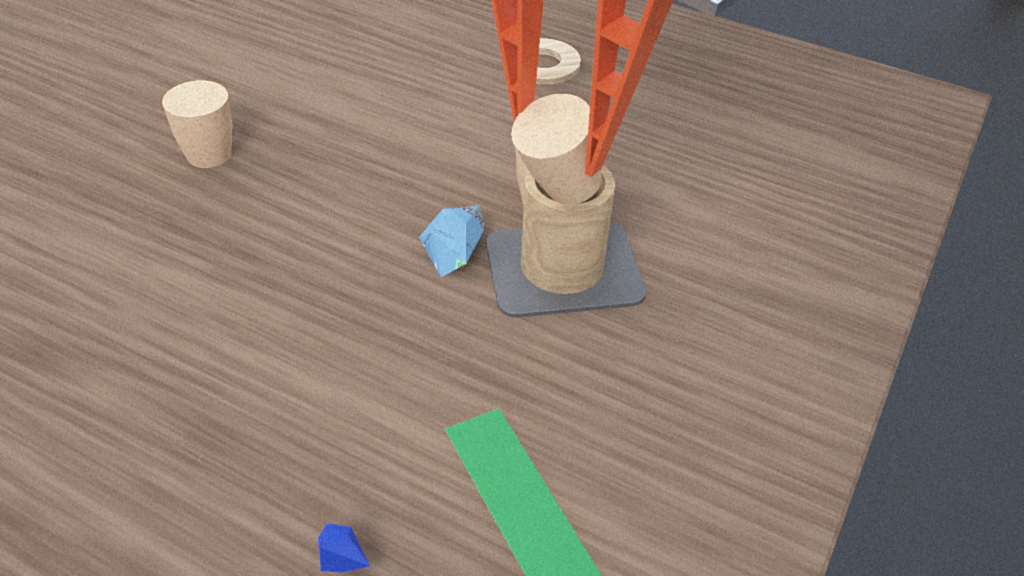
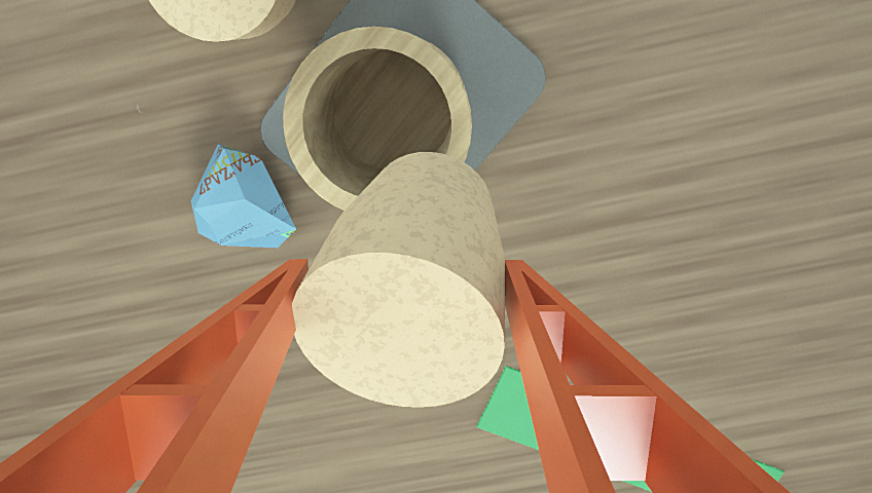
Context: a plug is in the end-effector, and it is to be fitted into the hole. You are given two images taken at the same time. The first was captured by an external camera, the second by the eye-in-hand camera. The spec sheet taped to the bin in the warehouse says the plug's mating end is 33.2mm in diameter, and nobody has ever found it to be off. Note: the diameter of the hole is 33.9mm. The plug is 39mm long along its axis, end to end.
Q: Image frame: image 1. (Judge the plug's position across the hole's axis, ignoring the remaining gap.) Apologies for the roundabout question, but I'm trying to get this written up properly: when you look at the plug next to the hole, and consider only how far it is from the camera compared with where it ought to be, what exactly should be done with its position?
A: Move it farther from the camera

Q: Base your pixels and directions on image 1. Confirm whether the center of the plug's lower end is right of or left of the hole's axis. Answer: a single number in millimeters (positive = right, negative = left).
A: 2.0

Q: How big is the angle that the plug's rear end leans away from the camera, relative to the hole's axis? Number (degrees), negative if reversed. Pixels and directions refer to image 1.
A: -13

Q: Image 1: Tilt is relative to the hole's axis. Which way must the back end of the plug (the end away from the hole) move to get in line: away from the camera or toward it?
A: Away from the camera

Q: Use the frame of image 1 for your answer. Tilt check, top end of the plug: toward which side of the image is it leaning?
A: Left

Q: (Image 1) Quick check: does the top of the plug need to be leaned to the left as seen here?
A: No.

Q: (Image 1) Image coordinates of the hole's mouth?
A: (569, 180)

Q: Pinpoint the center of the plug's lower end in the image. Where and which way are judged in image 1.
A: (574, 182)

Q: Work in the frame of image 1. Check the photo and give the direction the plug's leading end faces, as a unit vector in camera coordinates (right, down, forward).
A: [0.30, 0.52, 0.80]

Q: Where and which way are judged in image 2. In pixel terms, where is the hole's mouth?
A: (377, 126)

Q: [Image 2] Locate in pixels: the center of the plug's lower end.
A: (431, 204)

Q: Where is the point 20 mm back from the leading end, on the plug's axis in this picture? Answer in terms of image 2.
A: (415, 264)

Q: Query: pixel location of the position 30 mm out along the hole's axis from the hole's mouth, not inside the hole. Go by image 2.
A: (357, 144)

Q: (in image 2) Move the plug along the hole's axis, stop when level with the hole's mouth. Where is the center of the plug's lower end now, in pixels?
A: (433, 190)

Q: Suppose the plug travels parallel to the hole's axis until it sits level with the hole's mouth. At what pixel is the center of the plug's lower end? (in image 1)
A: (571, 207)

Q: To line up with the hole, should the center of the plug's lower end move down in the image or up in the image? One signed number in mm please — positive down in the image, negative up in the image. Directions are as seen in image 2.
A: -14.7

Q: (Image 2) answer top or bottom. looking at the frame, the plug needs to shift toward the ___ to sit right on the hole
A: top

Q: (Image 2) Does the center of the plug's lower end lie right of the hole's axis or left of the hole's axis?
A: Right

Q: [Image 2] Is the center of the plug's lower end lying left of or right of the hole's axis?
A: Right
